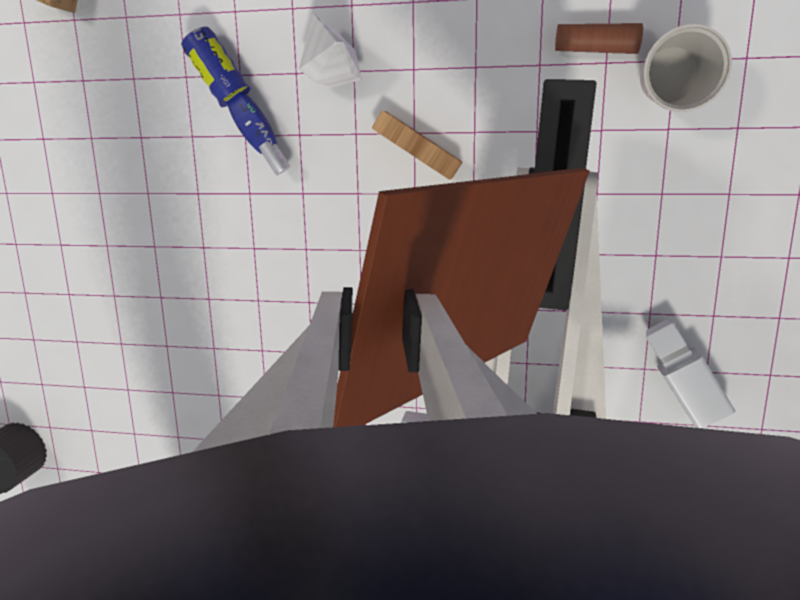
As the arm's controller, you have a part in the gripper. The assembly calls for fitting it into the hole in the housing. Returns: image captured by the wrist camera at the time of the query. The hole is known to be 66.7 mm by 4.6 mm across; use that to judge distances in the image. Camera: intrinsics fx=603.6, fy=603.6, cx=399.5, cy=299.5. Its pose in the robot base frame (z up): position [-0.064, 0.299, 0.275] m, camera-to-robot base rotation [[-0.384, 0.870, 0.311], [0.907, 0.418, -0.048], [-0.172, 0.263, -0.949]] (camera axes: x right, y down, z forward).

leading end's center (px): (553, 260)
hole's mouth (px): (556, 199)
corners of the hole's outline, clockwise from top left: (560, 99), (575, 99), (552, 292), (539, 291)
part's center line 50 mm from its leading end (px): (469, 288)
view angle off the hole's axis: 6°
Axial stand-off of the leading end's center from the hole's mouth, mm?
Can't tell exactly from nearly end-on: about 0 to 16 mm. A look from the side would settle it.
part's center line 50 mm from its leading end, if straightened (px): (556, 297)
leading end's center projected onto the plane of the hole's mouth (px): (552, 254)
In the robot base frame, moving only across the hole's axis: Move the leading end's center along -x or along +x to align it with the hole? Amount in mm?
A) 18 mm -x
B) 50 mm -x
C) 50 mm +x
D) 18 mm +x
A
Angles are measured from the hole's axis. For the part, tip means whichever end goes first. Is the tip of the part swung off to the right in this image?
Yes.
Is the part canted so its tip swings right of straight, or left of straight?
Right
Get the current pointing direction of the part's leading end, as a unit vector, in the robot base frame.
[-0.21, 0.47, -0.86]
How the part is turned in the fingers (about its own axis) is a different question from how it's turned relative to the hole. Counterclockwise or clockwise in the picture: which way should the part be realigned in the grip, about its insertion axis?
counterclockwise
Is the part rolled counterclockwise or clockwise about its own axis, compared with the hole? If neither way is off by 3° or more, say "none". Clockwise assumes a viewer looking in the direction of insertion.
clockwise
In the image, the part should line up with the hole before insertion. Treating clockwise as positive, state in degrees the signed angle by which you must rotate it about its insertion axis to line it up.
-15°
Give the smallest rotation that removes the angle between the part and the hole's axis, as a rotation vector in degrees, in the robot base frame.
[-26, -11, 0]
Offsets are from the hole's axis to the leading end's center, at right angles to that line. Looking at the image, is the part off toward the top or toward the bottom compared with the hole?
It's off toward the bottom of the image.
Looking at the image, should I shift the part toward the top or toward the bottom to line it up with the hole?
Shift it toward the top of the image.
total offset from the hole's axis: 19 mm
